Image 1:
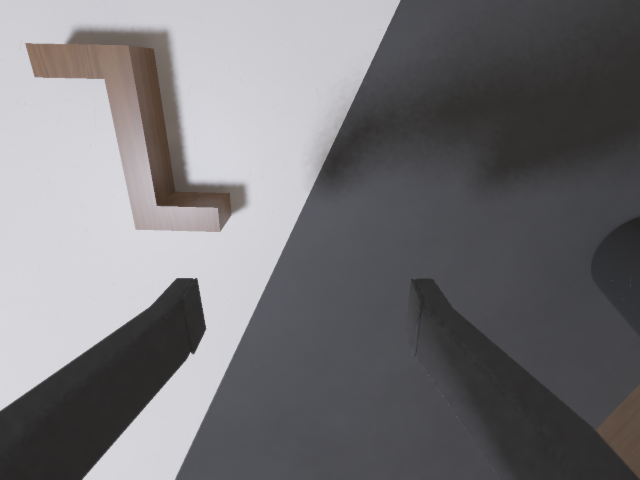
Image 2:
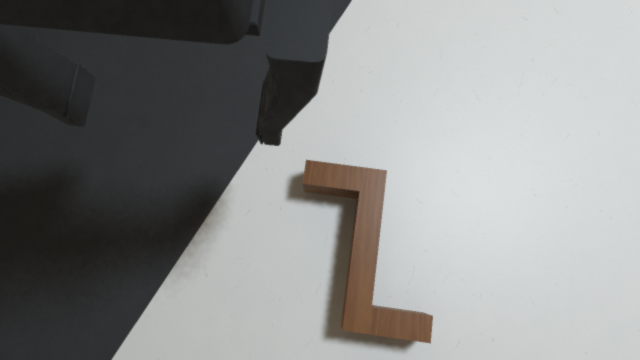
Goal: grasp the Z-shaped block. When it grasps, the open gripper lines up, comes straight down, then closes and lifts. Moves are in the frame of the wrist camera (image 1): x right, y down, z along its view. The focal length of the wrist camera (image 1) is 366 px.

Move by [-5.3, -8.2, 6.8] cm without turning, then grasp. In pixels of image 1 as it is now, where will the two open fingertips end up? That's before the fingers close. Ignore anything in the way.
[148, 140] and [287, 139]

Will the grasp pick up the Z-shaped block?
No.

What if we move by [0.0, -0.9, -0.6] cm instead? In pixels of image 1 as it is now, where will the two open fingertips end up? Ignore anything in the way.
[197, 283] and [412, 284]

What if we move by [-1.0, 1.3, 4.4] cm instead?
[210, 313] and [367, 314]

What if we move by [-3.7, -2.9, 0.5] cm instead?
[115, 230] and [313, 230]
